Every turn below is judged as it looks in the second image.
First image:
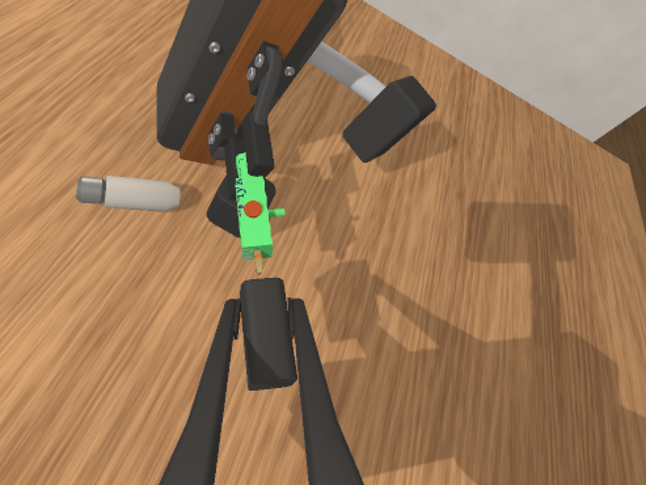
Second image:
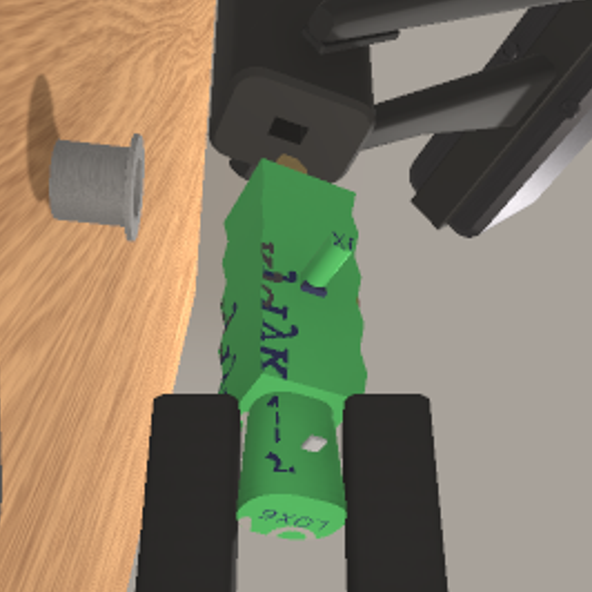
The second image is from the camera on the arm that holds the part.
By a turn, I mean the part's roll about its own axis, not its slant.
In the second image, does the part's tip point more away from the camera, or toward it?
away
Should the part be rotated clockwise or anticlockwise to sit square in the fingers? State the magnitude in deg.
26° anticlockwise
